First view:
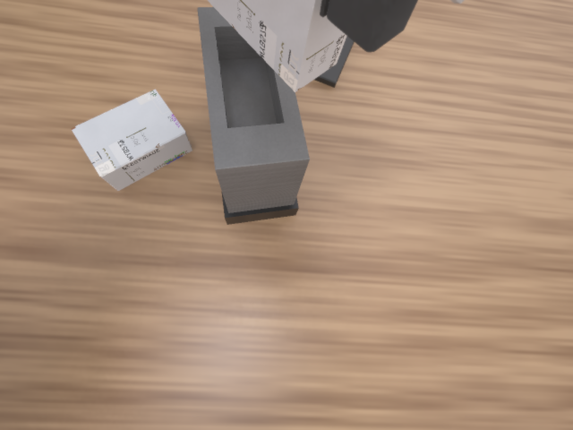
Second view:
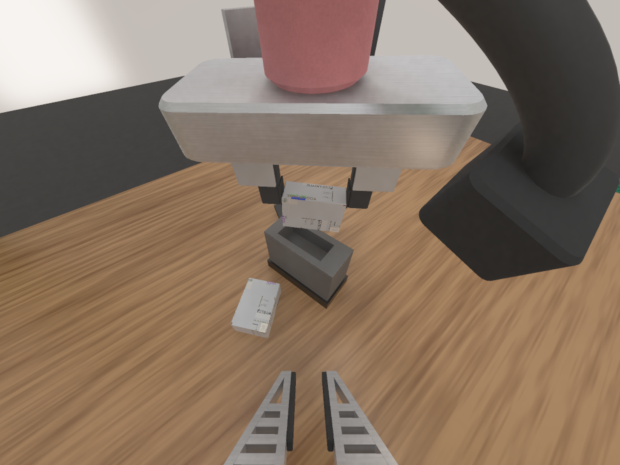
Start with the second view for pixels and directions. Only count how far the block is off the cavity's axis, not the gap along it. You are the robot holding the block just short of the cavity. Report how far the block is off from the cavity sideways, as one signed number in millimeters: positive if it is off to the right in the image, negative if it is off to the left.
+5 mm
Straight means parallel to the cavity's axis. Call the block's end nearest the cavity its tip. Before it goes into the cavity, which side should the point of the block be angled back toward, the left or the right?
It should be angled back toward the right.
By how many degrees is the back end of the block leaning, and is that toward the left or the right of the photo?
3°, toward the right.
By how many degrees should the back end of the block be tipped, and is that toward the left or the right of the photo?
3°, toward the left.
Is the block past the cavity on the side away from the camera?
Yes
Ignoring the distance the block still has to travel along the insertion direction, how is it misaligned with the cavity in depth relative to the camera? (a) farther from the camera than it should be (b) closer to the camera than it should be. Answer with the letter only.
a
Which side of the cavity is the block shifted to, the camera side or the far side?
The far side, 6 mm.
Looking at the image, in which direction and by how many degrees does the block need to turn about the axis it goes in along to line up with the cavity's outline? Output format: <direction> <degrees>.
clockwise 32
